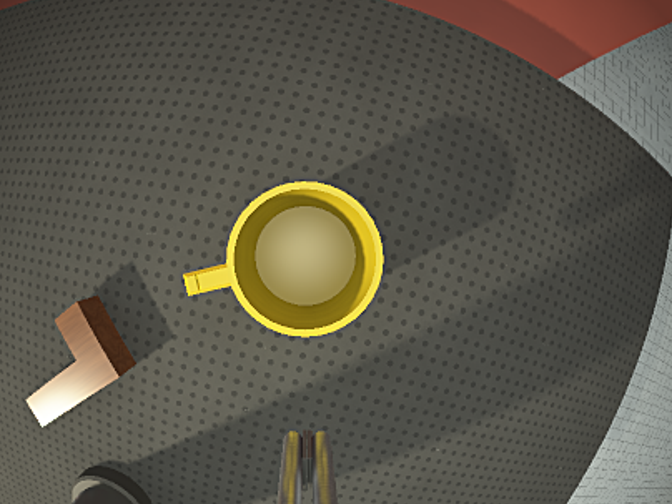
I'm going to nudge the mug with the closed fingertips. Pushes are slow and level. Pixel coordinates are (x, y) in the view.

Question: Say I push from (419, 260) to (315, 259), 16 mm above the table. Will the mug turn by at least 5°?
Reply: No.
